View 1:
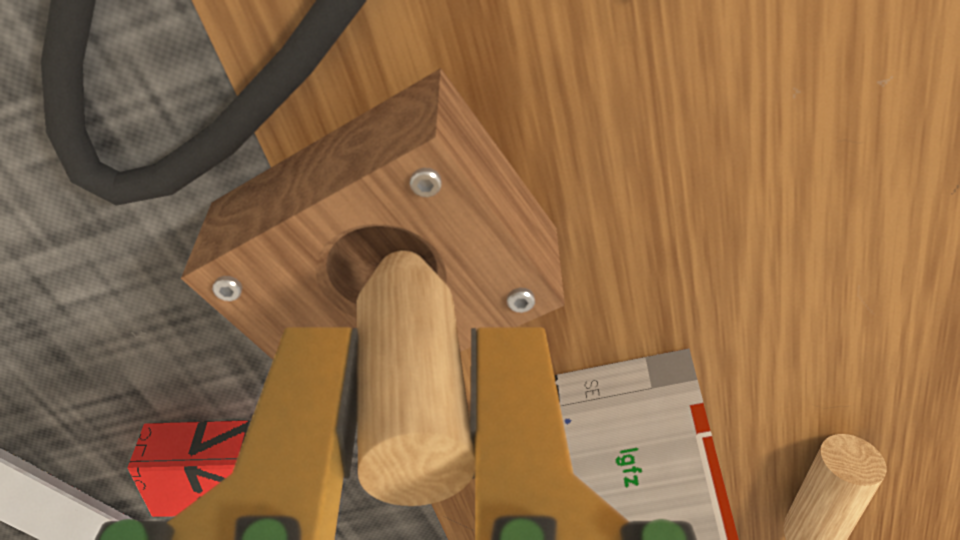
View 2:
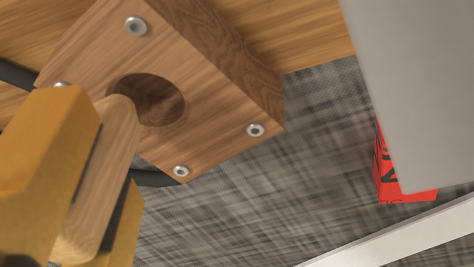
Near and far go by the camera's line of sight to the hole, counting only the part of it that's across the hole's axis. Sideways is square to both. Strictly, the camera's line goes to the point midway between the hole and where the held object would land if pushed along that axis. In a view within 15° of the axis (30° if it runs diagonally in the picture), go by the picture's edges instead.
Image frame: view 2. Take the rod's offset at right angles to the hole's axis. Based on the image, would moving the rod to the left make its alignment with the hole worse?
Yes

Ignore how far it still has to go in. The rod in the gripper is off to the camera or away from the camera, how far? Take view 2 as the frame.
To the camera, 1 mm.

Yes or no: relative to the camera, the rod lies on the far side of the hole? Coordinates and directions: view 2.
No

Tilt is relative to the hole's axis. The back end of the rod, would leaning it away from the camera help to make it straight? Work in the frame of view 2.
Yes

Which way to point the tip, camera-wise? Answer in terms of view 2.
Toward the camera.

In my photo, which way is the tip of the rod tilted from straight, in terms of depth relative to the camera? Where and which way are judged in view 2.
Away from the camera

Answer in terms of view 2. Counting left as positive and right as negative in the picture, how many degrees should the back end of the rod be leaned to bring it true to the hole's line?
-4°

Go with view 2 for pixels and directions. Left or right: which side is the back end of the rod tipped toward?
Left

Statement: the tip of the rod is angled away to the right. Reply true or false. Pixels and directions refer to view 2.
true
